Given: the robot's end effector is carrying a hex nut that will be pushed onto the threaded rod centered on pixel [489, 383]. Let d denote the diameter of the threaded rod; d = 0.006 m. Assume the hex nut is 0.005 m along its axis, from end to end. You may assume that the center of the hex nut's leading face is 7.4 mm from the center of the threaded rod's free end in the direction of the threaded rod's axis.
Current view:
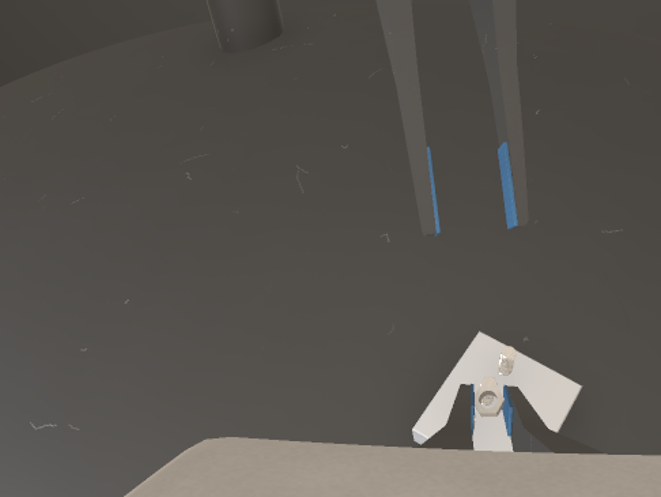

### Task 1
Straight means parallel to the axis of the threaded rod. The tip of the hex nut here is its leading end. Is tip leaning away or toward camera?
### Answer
away

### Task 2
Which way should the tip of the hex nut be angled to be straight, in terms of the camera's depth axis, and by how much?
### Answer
Toward the camera, 10°

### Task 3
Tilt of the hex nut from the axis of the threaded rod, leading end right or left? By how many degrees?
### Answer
8 deg right

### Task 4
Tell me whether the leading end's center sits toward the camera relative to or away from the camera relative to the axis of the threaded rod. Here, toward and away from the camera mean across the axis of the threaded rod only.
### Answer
toward

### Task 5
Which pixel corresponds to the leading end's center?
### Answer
(489,403)

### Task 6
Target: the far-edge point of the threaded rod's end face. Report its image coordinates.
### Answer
(490,376)

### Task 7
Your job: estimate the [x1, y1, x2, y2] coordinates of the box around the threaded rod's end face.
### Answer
[481, 376, 496, 390]

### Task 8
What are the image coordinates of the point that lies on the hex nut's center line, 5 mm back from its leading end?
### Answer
(488,399)

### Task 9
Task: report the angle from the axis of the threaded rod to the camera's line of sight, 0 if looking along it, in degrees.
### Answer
26

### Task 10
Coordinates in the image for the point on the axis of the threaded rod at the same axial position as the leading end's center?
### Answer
(490,374)

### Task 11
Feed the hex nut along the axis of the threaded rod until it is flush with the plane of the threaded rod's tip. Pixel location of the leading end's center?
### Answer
(487,411)
